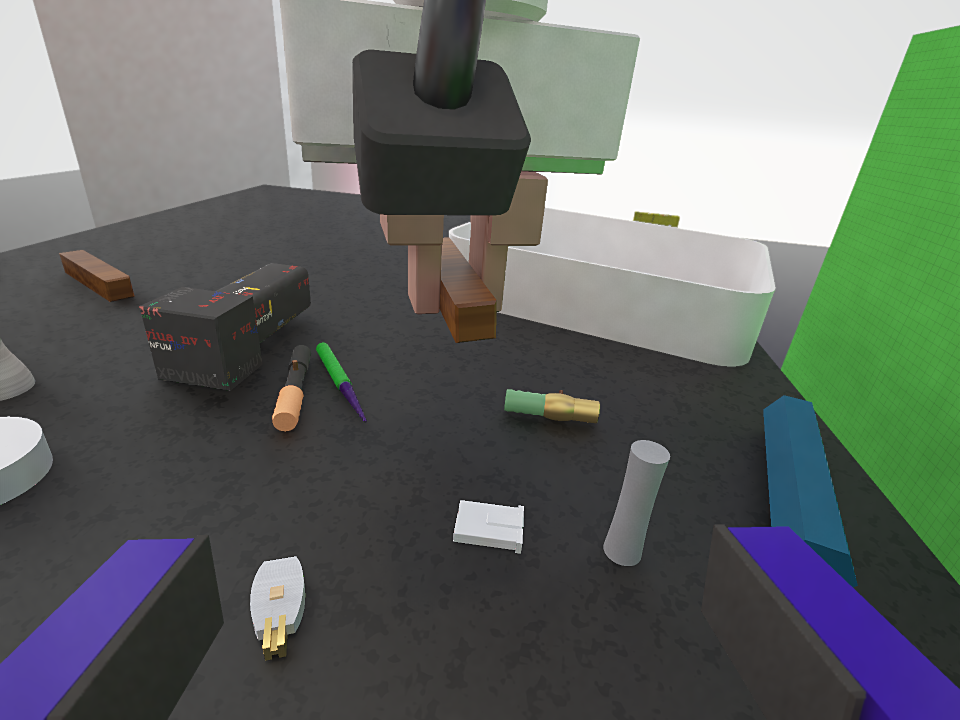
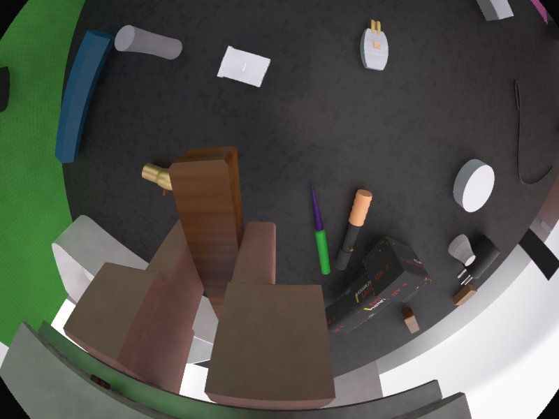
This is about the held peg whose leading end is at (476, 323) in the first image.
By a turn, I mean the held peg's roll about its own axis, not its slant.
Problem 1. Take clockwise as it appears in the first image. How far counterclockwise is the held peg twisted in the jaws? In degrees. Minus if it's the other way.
+4
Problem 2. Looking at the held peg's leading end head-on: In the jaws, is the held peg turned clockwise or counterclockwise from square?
counterclockwise
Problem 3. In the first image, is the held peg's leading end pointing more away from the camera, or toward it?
toward
